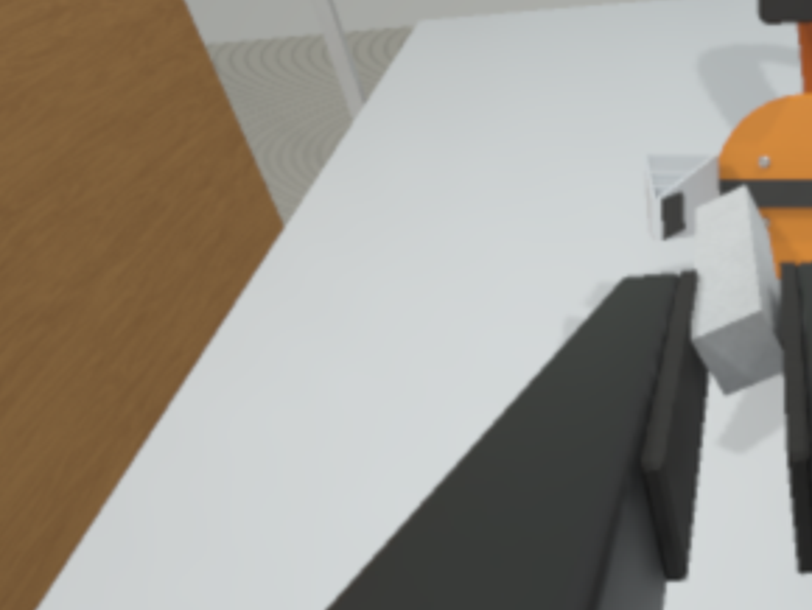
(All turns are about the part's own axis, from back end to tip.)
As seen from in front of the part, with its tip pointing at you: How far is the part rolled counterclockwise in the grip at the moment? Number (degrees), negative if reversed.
-19
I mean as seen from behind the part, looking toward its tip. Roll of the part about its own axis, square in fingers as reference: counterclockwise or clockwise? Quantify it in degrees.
Counterclockwise, 19°
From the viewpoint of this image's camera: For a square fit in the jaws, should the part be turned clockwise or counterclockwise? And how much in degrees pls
Clockwise, 19°
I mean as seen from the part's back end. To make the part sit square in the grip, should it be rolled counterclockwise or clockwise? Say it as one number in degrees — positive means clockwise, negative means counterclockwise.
19
